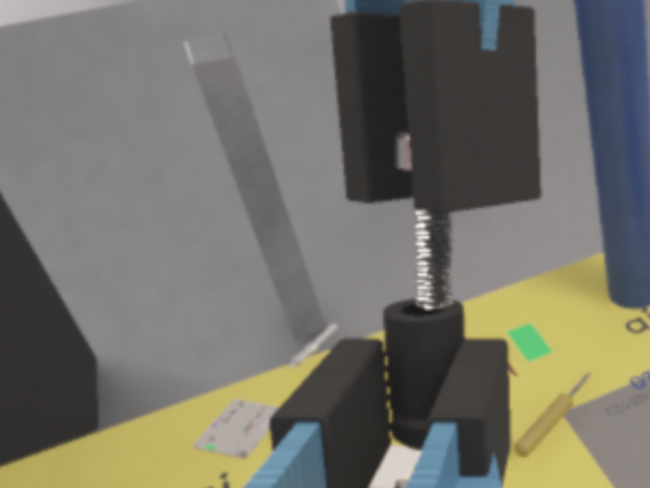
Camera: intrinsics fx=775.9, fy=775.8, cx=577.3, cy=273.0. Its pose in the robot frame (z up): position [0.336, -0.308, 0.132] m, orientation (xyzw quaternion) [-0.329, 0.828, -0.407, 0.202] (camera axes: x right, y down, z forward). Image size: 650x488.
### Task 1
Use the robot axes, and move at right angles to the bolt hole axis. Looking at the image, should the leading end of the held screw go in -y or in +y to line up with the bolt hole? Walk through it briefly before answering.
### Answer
Move right ≈ -2.3 mm, along [-0.55, -0.82, -0.13]
Move away from the camera ≈ -1.8 mm, along [0.81, -0.48, -0.34]
y: -2.3 × -0.82 + -1.8 × -0.48 = 2.7 mm
So: +y

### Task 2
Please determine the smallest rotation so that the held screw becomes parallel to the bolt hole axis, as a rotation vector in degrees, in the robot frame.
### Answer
[-2, 0, 1]

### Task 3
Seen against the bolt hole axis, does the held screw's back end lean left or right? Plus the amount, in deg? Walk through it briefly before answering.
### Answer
Tip at (434, 304)
10 mm back along its center line: (434, 257)
If it were straight, that would be at (431, 258)
The difference has a component of 2.1 px right
At about 4.91 px/mm, that's 2.1 / 4.91 = 0.4 mm
Its back end leans asin(0.4 / 10) = 2° that way, so its tip points left
So: Right, 2 deg

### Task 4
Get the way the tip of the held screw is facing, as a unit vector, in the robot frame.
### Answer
[-0.21, 0.34, -0.92]

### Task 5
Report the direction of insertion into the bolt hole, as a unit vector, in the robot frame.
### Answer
[-0.22, 0.30, -0.93]
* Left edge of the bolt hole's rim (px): (400, 310)
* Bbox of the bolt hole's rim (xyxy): [400, 302, 446, 315]
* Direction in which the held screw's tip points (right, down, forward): [-0.03, 0.97, 0.23]
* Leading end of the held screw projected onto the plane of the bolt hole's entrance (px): (434, 305)
